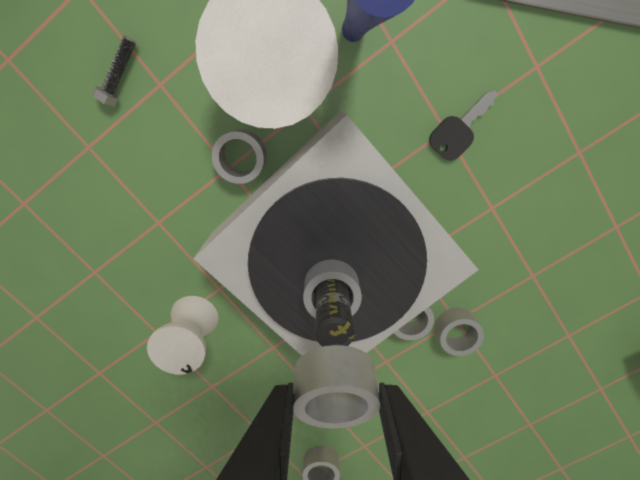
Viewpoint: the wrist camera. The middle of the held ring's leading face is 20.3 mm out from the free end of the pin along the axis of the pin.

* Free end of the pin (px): (335, 336)
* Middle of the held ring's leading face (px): (334, 368)
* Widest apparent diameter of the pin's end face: 31 px
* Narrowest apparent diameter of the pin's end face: 27 px
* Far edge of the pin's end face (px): (335, 349)
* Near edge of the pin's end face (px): (334, 322)
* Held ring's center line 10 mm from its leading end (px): (336, 399)
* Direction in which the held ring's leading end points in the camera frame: [-0.02, -0.65, 0.76]
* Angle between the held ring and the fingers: 25°
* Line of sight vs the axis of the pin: 34°
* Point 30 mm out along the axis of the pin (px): (339, 397)
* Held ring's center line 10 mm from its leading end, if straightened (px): (335, 391)
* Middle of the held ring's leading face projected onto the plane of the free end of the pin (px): (332, 330)
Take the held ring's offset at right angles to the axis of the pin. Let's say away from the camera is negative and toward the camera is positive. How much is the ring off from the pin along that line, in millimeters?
+3 mm
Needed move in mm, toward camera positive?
-3 mm
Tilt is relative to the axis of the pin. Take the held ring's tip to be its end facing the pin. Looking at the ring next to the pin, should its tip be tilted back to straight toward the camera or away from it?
Its tip should be tilted back away from the camera.
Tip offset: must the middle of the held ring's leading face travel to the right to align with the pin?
Yes
